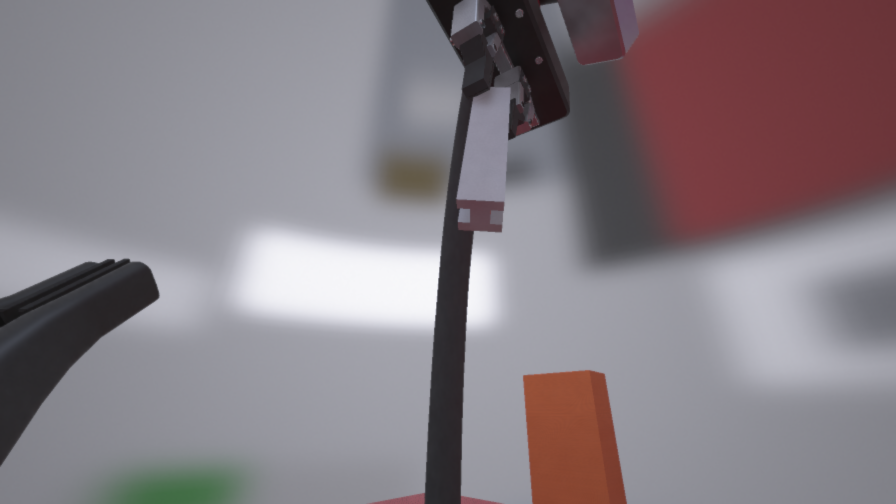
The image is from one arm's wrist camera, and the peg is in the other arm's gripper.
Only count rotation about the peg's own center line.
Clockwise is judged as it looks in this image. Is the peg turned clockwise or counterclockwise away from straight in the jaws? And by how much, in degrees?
clockwise, 29°
